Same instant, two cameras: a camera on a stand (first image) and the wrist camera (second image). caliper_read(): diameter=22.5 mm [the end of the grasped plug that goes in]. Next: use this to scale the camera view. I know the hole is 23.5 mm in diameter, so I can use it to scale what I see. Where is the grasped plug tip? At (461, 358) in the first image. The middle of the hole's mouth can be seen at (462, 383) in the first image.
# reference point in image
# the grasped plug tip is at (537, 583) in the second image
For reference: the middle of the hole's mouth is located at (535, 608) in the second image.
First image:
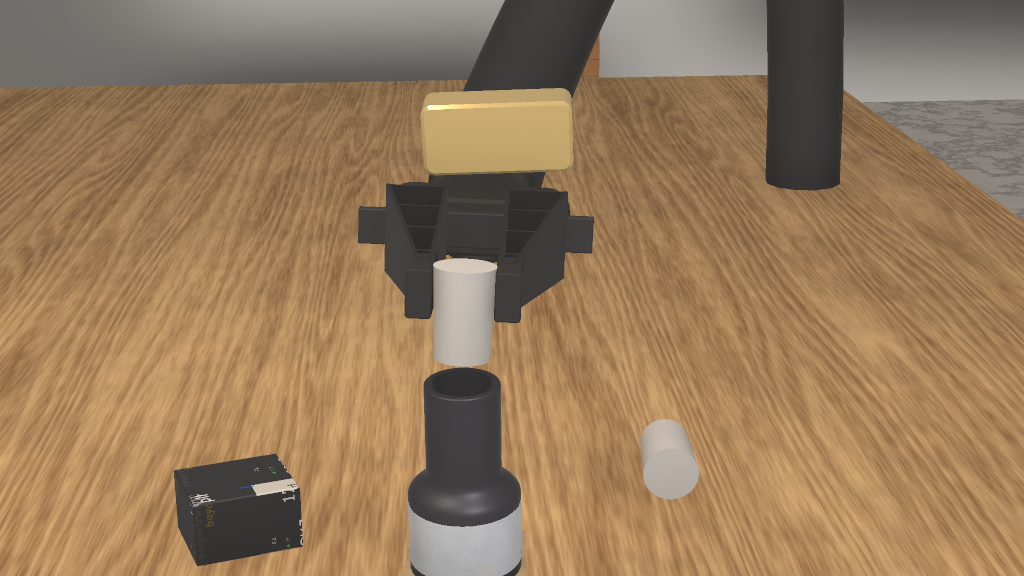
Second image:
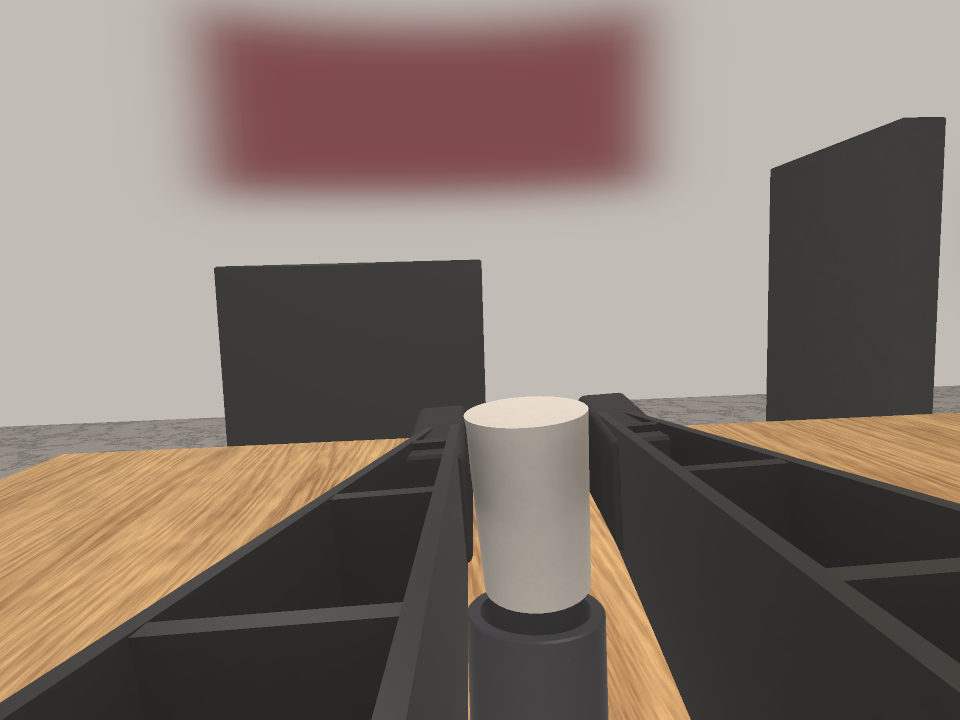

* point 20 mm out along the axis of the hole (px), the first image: (460, 334)
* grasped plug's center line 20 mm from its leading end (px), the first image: (463, 306)
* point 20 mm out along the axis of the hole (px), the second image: (532, 514)
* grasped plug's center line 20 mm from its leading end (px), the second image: (530, 488)
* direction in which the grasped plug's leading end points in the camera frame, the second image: [0.08, 0.98, 0.16]
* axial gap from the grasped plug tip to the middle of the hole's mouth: 8 mm
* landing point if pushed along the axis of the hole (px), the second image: (538, 621)
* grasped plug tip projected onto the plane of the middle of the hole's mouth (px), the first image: (462, 376)

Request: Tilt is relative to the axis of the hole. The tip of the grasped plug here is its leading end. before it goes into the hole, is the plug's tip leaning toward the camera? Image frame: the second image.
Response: no

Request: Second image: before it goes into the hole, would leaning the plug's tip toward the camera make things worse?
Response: no

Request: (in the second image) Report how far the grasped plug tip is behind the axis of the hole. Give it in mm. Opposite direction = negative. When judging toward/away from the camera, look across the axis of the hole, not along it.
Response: -6

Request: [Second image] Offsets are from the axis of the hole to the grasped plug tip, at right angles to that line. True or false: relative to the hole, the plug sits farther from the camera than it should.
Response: False

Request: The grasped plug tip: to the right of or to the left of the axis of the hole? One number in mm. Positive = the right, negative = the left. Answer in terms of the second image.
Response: 1

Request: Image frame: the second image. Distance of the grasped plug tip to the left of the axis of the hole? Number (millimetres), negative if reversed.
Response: -1
